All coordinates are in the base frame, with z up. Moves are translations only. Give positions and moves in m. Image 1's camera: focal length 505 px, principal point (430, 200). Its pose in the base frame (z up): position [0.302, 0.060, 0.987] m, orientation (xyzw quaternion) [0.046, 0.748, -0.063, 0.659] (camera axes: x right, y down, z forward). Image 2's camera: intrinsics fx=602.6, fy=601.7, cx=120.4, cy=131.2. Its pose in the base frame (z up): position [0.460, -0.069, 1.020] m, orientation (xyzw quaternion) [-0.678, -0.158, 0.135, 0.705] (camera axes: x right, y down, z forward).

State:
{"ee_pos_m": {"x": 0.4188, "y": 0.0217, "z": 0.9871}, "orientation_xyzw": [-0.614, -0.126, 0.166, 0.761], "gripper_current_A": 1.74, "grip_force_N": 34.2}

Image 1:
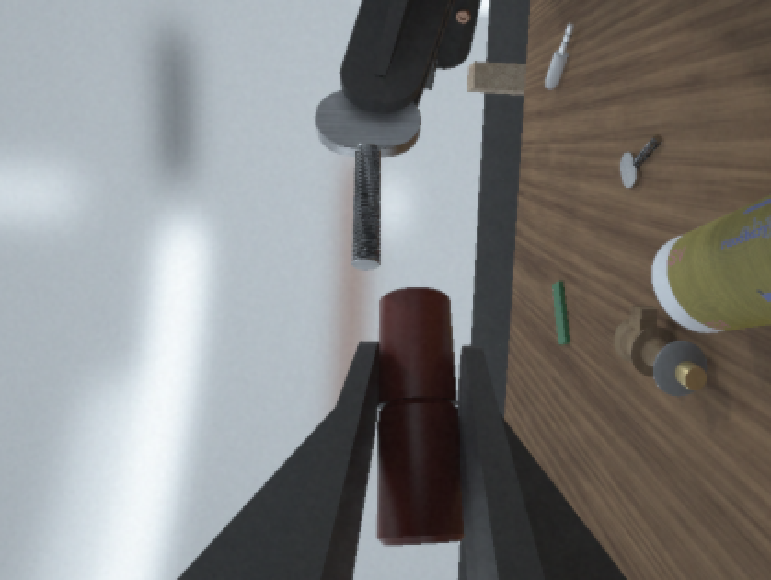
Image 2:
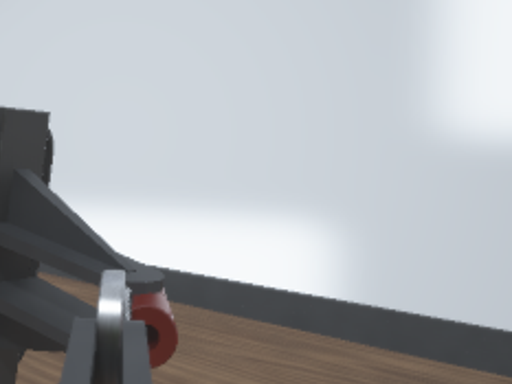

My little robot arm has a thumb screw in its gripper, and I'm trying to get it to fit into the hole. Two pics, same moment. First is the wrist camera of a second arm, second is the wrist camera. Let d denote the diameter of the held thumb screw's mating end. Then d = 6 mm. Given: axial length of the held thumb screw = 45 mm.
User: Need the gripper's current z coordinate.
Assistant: 0.9871
